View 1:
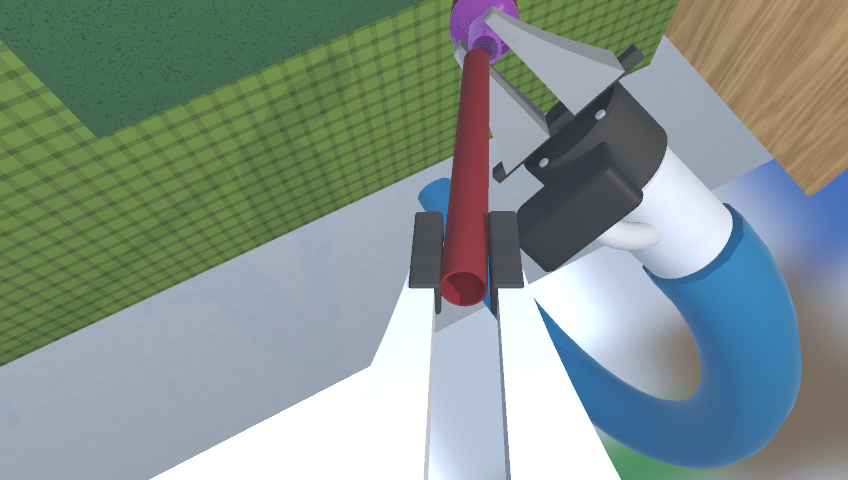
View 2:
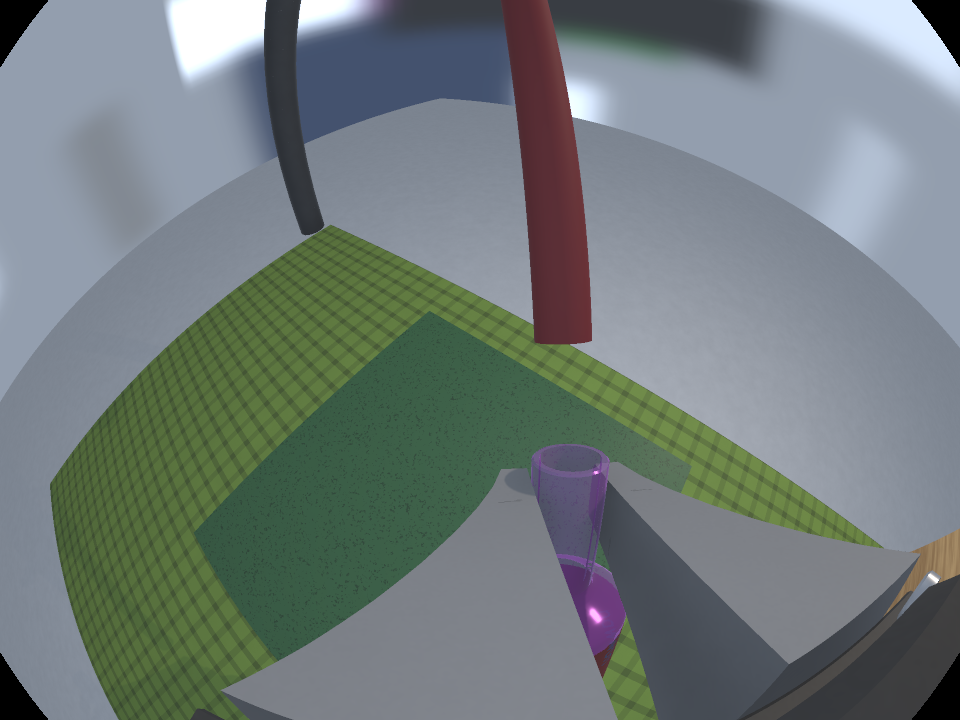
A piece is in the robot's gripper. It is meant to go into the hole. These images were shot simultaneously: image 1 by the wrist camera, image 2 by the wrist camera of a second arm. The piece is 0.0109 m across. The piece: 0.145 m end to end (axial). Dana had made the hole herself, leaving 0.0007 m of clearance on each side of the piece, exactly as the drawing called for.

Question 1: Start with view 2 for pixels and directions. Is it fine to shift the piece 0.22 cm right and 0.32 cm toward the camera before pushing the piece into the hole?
Yes. It's already straight, so go ahead.
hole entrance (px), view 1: (484, 49)
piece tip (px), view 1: (476, 61)
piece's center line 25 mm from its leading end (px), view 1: (475, 84)
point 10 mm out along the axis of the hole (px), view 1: (484, 56)
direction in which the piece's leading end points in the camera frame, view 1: [0.09, -0.59, 0.80]
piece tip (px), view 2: (563, 340)
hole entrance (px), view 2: (570, 457)
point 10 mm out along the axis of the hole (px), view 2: (573, 408)
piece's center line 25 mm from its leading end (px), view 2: (555, 208)
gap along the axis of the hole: 2.21 cm
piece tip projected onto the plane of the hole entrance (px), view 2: (560, 450)
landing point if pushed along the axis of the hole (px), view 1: (476, 46)
